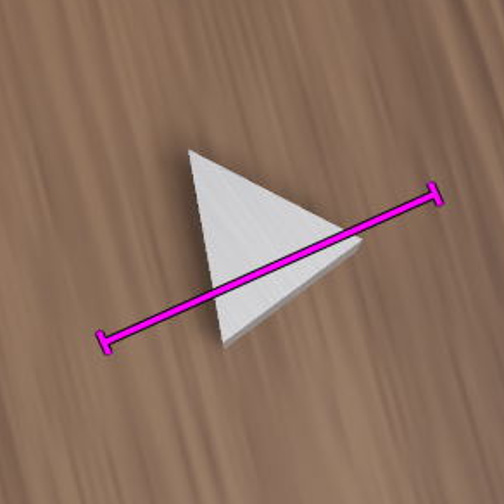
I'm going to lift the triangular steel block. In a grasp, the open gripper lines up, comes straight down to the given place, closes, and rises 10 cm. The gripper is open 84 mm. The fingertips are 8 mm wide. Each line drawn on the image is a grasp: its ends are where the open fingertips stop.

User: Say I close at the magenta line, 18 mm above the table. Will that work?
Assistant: Yes.
